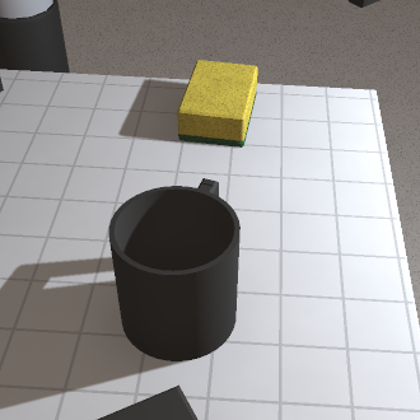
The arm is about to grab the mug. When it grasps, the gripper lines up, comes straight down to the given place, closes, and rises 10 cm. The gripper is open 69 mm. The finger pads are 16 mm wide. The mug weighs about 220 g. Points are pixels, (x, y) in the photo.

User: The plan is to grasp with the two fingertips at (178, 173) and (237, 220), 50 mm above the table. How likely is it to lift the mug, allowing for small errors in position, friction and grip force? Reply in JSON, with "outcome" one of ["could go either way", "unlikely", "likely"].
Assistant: {"outcome": "could go either way"}
